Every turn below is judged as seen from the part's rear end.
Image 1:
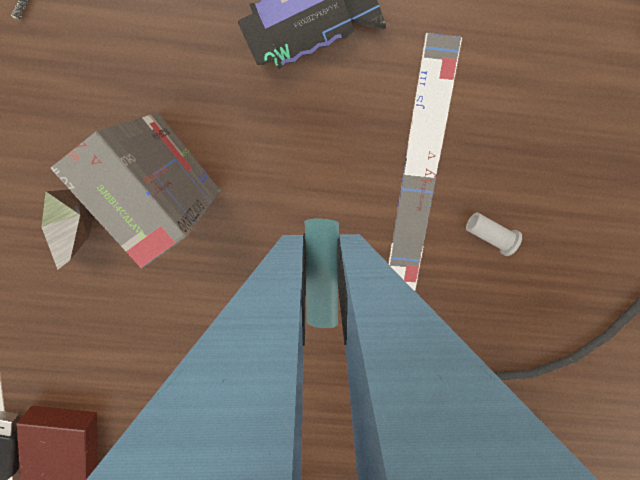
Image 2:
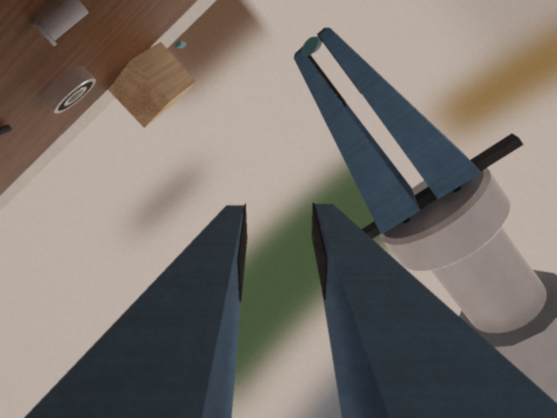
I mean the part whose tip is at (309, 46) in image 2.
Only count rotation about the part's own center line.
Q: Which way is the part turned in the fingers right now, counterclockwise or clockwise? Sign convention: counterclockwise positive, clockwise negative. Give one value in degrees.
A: -14

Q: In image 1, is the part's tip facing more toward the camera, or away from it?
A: Away
